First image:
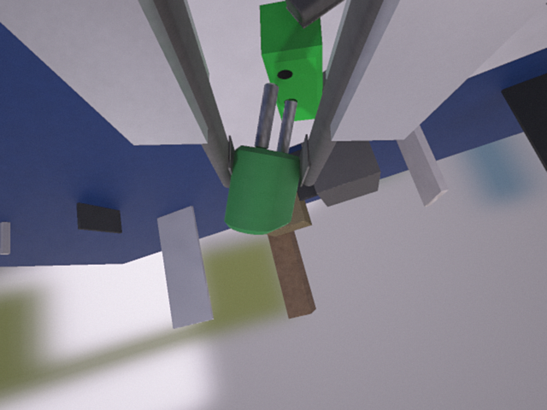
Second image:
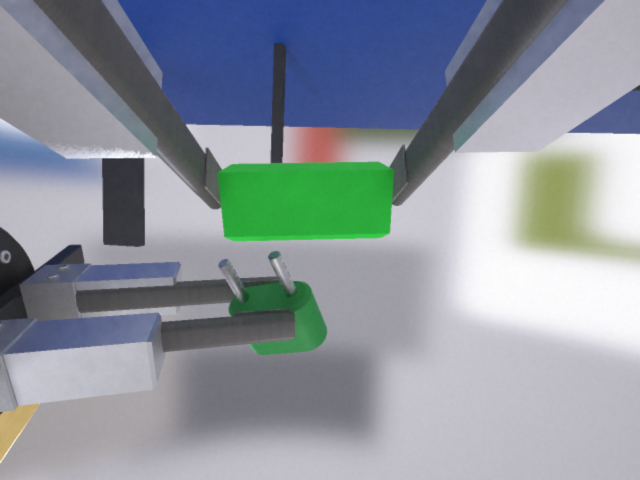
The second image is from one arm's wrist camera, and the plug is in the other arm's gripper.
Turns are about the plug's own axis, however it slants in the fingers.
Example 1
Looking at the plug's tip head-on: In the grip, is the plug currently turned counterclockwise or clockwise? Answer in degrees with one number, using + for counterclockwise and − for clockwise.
-23

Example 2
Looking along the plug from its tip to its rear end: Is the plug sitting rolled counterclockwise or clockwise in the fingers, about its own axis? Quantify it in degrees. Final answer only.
Clockwise, 23 degrees

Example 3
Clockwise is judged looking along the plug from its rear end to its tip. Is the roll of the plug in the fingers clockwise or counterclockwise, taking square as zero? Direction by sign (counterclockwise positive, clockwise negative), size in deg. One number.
23
